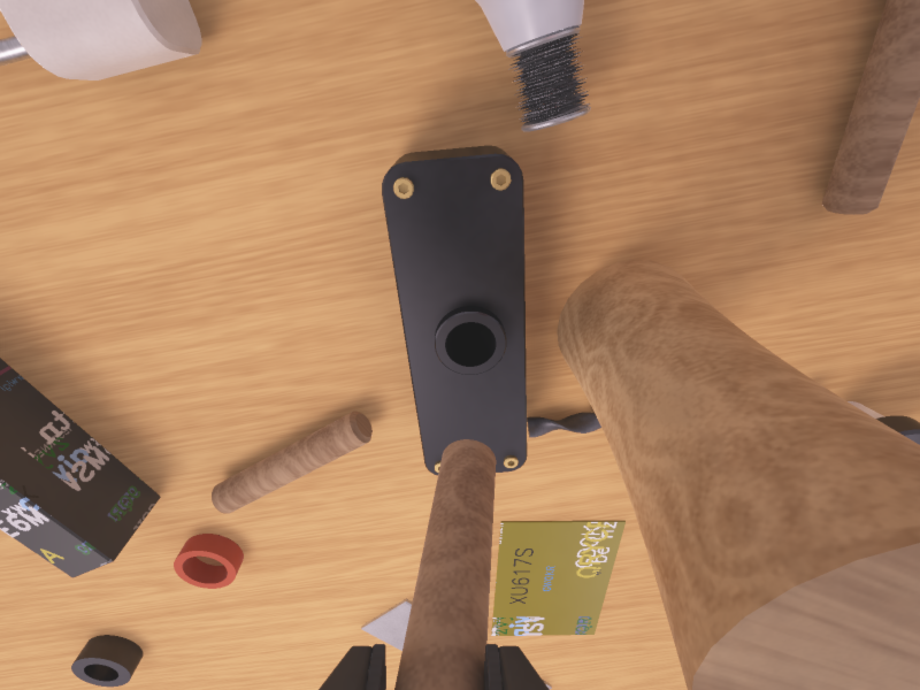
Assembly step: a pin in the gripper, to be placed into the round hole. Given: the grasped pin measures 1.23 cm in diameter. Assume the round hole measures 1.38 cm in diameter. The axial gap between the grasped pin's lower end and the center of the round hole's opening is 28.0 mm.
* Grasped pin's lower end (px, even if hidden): [469, 456]
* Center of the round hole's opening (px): [470, 345]
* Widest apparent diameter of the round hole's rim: 51 px
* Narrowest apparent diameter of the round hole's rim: 44 px
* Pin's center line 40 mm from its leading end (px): [446, 637]
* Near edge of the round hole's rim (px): [469, 322]
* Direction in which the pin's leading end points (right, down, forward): [0.11, -0.47, 0.88]
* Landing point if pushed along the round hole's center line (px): [465, 387]
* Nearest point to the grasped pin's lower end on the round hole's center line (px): [476, 407]
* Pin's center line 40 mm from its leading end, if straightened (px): [479, 640]
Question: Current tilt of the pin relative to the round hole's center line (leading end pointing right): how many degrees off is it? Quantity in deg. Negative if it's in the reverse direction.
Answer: +7
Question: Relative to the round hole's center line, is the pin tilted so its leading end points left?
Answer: No
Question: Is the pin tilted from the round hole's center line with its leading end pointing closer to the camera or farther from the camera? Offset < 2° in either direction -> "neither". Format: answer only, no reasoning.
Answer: neither
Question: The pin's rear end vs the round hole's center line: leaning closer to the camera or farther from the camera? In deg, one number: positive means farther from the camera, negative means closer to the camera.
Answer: -1
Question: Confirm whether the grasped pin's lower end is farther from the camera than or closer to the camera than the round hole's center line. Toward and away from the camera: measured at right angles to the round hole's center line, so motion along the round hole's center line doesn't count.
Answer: Farther
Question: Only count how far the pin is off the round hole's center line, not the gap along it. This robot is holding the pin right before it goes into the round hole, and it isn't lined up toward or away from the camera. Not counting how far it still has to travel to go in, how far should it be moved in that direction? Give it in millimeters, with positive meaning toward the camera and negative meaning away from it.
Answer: +14 mm
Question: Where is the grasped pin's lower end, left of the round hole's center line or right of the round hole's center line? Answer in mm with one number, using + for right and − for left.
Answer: -2
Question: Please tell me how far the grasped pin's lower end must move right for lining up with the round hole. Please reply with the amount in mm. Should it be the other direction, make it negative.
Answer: +2
